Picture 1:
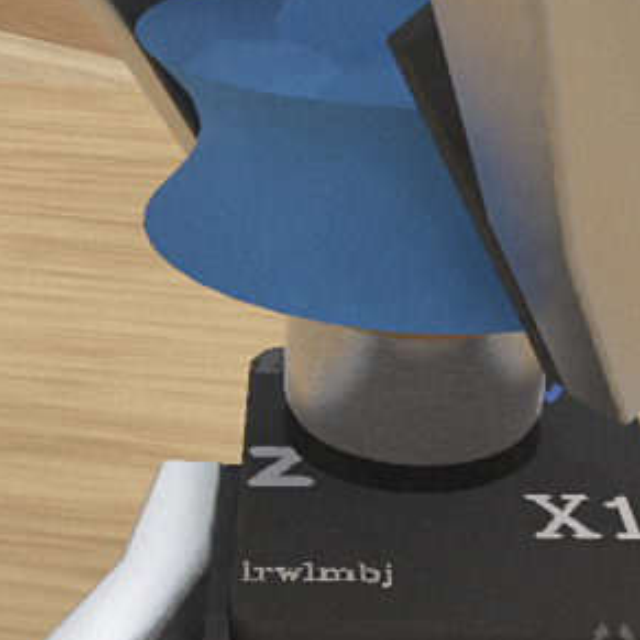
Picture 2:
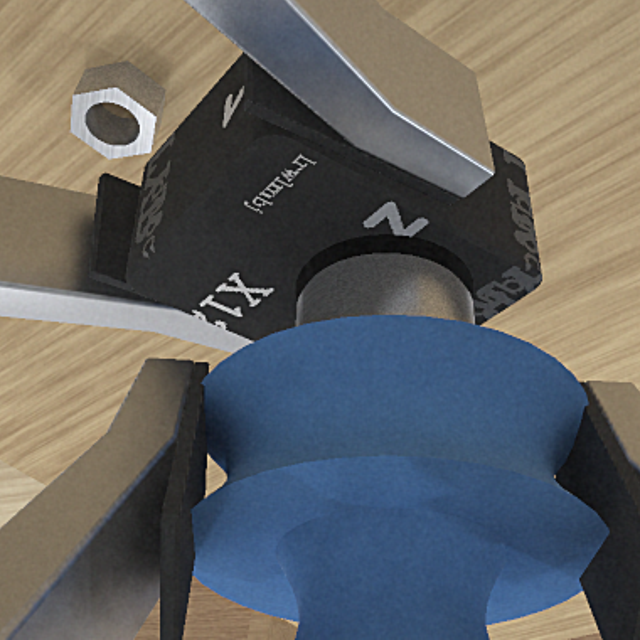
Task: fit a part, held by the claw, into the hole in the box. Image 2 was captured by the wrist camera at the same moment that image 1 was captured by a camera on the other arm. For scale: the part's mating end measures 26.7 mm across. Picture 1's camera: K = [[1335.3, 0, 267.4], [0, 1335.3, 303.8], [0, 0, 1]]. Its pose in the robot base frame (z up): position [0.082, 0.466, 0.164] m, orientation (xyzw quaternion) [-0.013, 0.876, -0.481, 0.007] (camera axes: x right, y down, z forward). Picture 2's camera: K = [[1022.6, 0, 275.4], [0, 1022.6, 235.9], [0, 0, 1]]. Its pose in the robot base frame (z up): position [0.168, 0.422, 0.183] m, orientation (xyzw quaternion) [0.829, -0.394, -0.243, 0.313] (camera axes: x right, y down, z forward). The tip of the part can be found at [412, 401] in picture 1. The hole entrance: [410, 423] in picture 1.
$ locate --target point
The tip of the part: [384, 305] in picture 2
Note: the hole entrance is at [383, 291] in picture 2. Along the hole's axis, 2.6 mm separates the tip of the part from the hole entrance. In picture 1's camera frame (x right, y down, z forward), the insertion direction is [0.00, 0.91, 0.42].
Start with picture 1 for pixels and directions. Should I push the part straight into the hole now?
Yes. It's lined up and straight, so push it straight in.
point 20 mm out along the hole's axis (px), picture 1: [418, 247]
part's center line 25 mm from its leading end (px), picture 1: [423, 174]
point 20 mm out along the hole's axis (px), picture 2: [386, 404]
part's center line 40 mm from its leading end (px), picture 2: [390, 560]
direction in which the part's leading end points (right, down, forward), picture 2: [0.05, -0.77, 0.64]
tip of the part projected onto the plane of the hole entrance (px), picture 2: [383, 291]
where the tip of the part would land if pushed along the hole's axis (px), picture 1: [411, 422]
